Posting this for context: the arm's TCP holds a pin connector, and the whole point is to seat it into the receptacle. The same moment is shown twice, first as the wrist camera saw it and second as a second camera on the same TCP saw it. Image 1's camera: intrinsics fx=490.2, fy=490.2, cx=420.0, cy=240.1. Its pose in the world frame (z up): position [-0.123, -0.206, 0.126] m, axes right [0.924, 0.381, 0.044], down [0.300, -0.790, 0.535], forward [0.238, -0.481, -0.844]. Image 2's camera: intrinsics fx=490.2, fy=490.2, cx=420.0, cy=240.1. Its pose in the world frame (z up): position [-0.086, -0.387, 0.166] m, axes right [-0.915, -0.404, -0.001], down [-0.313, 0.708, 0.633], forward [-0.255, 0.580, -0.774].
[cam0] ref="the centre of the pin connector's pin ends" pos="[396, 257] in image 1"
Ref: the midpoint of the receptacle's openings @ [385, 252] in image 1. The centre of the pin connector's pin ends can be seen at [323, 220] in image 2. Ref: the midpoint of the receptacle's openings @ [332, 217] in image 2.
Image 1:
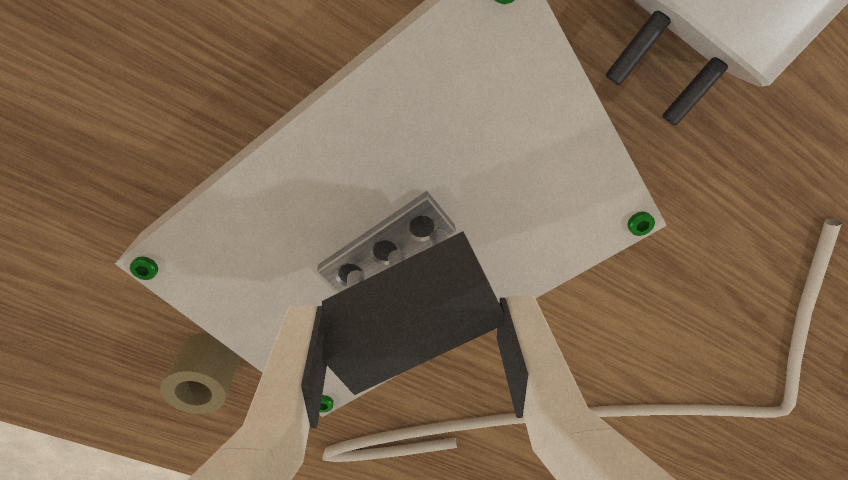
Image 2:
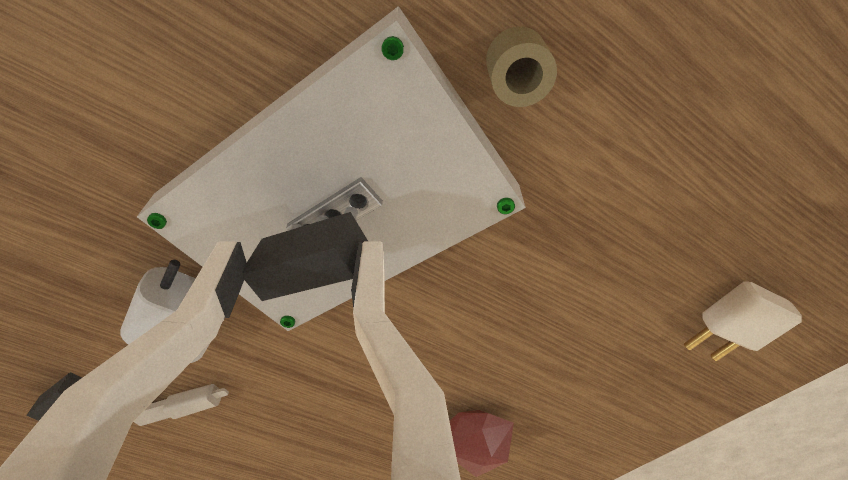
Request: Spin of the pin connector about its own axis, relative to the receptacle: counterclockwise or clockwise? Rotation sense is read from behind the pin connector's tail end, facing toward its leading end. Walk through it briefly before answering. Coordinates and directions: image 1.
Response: Across its leading end, its midline runs from [348, 281] to [445, 233]
Matched to the receptacle, that would run from [354, 287] to [440, 225]
So it's rolled about 11° clockwise
Final answer: Clockwise

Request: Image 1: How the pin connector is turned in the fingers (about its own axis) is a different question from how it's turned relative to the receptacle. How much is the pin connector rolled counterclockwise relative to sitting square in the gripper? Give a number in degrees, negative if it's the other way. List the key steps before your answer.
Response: Across its leading end, its midline runs from [348, 281] to [445, 233]
Square in the fingers, that would run from [341, 264] to [450, 250]
So it's rolled about 24° counterclockwise
Final answer: 24

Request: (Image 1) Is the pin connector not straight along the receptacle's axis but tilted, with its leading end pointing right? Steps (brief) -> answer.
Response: Leading end at [396, 257]
30 mm back along its center line: [416, 338]
If it were straight, that would be at [397, 339]
The difference has a component of 19.5 px right
At about 4.82 px/mm, that's 19.5 / 4.82 = 4.0 mm
Its tail end leans asin(4.0 / 30) = 8° that way, so its leading end points left
Final answer: No

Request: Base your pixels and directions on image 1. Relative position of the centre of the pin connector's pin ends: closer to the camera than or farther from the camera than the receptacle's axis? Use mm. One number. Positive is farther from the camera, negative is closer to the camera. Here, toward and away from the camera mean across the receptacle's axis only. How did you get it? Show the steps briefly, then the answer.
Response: Image 1: leading end at [396, 257], receptacle at [385, 252]
Image 2: leading end at [323, 220], receptacle at [332, 217]
Let g be the gap along the axis, d the offset away from image 1's camera, and s the offset to the right in image 1
s ≈ 3.1 mm
In image 1 it looks 1.2 mm out along the axis: 0.56 g + 0.83 d - 0.02 s = 1.2
In image 2 it looks 1.7 mm out along the axis: 0.61 g - 0.77 d + 0.18 s = 1.7
Solving: g = 2.0 mm, d = 0.1 mm
Final answer: 0.1
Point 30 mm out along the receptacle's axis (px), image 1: [382, 331]
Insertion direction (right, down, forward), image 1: [-0.04, -0.54, 0.84]
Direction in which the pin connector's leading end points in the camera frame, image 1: [-0.18, -0.54, 0.83]
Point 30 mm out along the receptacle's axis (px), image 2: [320, 272]
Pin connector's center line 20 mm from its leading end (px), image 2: [306, 254]
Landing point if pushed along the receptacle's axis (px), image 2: [324, 216]
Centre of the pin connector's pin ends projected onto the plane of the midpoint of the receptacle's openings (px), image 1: [396, 253]

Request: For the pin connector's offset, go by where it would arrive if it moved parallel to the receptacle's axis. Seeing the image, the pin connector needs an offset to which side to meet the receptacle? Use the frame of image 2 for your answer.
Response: The right
